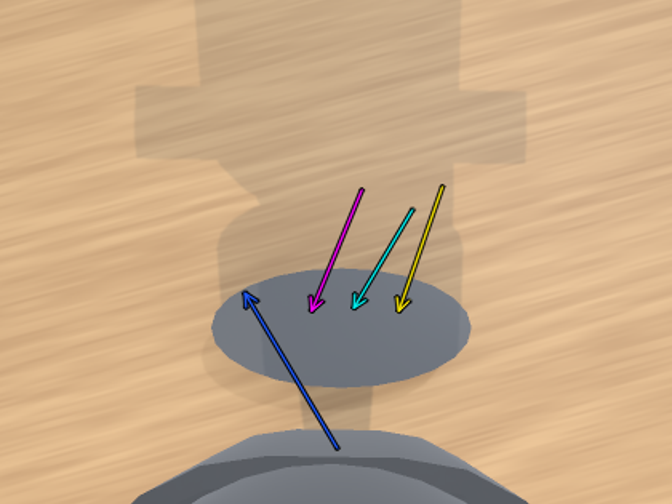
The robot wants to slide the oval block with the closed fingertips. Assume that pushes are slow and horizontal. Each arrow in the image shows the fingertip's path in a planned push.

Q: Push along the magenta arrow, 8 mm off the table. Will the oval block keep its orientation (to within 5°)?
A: No.
